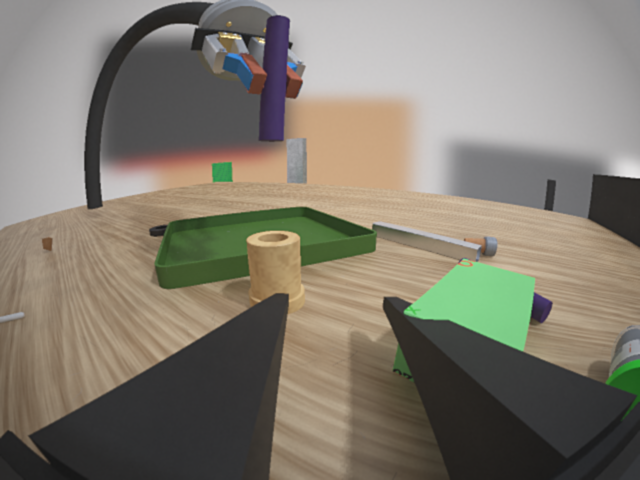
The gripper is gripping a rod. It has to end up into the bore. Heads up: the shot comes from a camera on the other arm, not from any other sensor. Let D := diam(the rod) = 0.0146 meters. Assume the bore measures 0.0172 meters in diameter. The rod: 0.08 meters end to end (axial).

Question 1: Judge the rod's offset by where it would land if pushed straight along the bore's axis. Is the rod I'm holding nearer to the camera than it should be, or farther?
It's farther than it should be.
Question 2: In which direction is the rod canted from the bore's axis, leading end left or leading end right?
Left
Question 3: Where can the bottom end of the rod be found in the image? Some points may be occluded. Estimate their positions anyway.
[271, 140]
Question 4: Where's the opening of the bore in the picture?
[273, 237]
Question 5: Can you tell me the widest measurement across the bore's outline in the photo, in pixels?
31 px
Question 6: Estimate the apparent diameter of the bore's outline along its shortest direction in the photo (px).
9 px
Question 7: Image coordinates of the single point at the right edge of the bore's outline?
[288, 236]
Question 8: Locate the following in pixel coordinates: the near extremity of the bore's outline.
[273, 242]
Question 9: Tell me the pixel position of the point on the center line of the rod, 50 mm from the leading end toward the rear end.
[275, 61]
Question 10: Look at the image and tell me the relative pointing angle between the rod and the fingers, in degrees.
51°
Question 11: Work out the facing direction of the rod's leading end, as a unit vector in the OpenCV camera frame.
[-0.03, 0.96, 0.27]
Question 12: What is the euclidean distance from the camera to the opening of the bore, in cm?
14.5 cm
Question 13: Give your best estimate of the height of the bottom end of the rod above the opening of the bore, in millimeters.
53.9 mm
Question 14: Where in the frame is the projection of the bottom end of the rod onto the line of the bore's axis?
[270, 138]
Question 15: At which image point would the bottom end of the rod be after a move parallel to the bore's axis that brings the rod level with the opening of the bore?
[273, 230]
